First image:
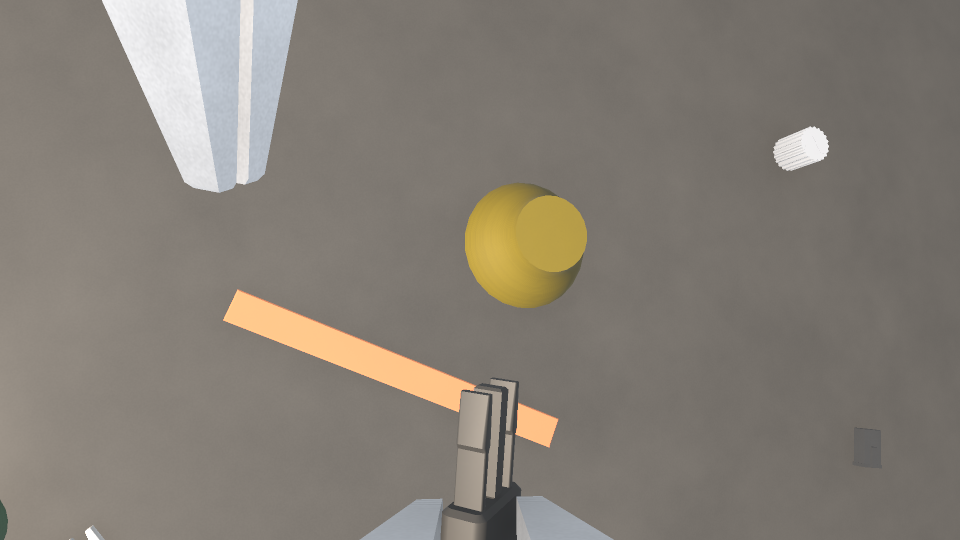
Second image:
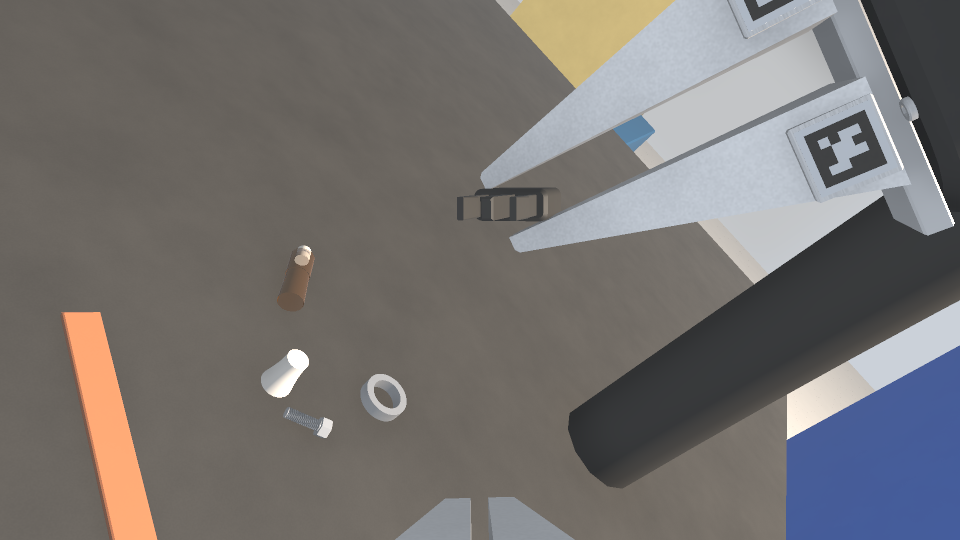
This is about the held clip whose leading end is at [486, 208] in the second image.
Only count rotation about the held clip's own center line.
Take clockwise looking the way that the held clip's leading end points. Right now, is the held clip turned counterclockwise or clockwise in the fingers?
counterclockwise
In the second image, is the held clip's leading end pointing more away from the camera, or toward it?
toward
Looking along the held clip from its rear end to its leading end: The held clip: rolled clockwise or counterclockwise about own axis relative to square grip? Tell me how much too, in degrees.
25° counterclockwise
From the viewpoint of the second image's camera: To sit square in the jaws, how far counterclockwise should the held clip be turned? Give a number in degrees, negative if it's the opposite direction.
25
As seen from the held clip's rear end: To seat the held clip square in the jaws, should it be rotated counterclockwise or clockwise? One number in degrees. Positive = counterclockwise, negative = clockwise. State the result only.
-25
